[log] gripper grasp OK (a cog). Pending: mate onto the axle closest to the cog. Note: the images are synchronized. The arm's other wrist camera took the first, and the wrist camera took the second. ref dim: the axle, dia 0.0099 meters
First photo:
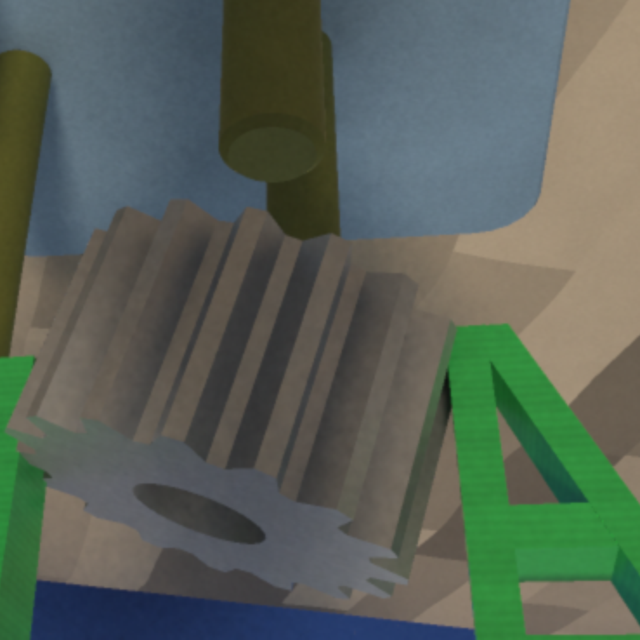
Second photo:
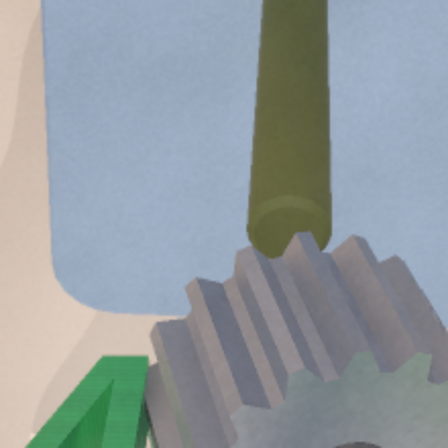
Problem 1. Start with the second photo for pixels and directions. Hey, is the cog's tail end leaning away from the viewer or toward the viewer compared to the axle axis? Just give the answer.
Toward
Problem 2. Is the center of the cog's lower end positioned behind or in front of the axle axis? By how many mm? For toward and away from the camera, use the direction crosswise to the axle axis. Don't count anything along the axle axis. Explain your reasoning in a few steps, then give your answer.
The second photo: leading end at (287, 357), axle at (289, 234)
The first photo: leading end at (268, 310), axle at (272, 155)
Let g be the gap along the axis, d the offset away from the second photo's camera, and s the offset to the right in the second photo
s ≈ 0.1 mm
In the second photo it looks 12.5 mm out along the axis: 0.64 g + 0.77 d = 12.5
In the first photo it looks 12.7 mm out along the axis: 0.78 g - 0.62 d + 0.08 s = 12.7
Solving: g = 17.6 mm, d = 1.6 mm
=> Behind, 1.6 mm
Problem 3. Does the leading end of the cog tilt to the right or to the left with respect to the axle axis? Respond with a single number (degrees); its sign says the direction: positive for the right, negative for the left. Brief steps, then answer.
Leading end at (287, 357)
10 mm back along its center line: (316, 426)
If it were straight, that would be at (285, 433)
The difference has a component of 31.3 px to the right
At about 10.26 px/mm, that's 31.3 / 10.26 = 3.1 mm
Its tail end leans asin(3.1 / 10) = 18° that way, so its leading end points to the left
=> -18
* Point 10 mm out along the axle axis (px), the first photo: (272, 245)
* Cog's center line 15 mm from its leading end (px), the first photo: (209, 480)
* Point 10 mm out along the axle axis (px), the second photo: (287, 295)
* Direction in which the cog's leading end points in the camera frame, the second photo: [-0.31, -0.41, 0.86]
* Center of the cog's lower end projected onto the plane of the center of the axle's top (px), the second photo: (289, 245)
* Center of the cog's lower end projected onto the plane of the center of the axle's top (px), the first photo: (268, 144)
